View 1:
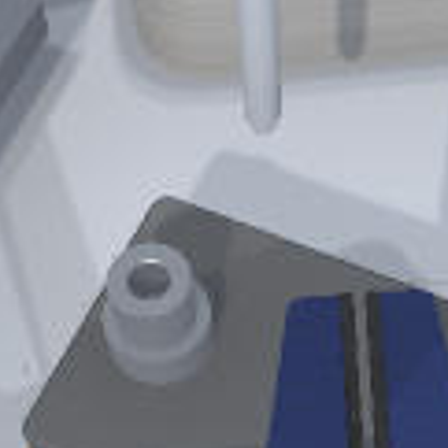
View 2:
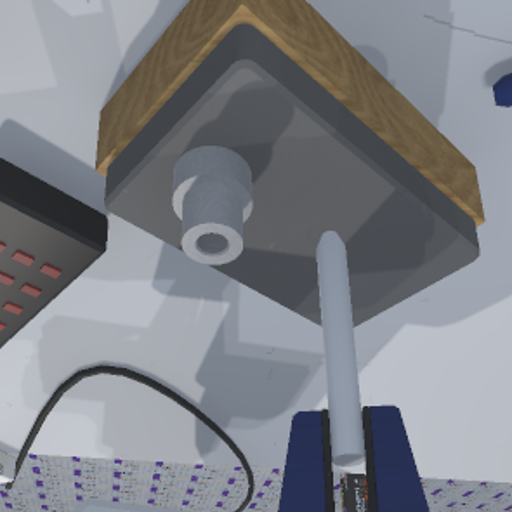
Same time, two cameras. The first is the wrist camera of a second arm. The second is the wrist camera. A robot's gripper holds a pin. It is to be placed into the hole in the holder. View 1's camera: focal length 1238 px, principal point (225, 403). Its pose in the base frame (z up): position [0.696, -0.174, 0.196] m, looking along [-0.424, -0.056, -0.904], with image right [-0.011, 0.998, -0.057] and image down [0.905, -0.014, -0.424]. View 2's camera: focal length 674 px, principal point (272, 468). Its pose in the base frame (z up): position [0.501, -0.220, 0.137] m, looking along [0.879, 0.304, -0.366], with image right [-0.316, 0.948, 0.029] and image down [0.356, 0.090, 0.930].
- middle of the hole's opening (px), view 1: (148, 279)
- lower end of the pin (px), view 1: (263, 127)
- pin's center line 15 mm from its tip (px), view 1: (260, 53)
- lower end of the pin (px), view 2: (329, 236)
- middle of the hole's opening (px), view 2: (212, 244)
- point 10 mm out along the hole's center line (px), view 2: (212, 287)
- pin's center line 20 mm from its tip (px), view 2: (338, 332)
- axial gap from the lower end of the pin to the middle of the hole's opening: 9.2 mm
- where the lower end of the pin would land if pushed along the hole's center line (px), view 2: (326, 195)
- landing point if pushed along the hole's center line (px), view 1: (265, 167)

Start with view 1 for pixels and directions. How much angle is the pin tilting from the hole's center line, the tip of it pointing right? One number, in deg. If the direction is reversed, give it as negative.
0

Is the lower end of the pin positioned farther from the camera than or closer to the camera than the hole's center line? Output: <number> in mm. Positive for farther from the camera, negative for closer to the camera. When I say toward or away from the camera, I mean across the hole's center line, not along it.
16.6

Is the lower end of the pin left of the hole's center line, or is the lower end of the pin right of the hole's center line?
right

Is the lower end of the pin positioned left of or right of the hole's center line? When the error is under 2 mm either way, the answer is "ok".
right

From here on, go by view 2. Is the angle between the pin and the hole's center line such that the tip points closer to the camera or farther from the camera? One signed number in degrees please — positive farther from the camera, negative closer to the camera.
1
